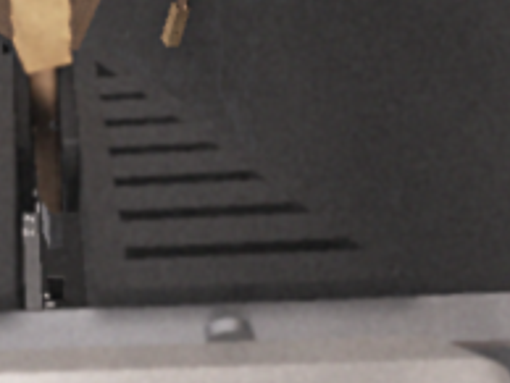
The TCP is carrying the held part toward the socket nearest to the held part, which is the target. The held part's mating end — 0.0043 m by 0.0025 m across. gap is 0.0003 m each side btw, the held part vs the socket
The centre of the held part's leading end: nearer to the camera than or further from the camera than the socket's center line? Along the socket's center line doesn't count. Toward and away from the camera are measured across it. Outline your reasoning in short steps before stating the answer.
Tip at (53, 240), socket at (56, 288)
Gap along the axis ≈ 11.1 mm
Pushed straight in, it lands at (52, 269)
Its miss has a component of 19.1 px further from the camera
Scale that way ≈ 4.27 px/mm
Offset = 19.1 / 4.27 = 4.5 mm
Final answer: Further

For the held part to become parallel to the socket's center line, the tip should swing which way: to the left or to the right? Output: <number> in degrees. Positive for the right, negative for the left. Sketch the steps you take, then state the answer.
Tip at (53, 240)
50 mm back along its center line: (42, 55)
If it were straight, that would be at (57, 53)
The difference has a component of 15.0 px to the left
At about 6.72 px/mm, that's 15.0 / 6.72 = 2.2 mm
Its tail end leans asin(2.2 / 50) = 3° that way, so its tip points to the right
Final answer: -3

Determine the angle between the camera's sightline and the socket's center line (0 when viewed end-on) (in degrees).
29

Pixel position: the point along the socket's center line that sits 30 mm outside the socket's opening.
(59, 202)
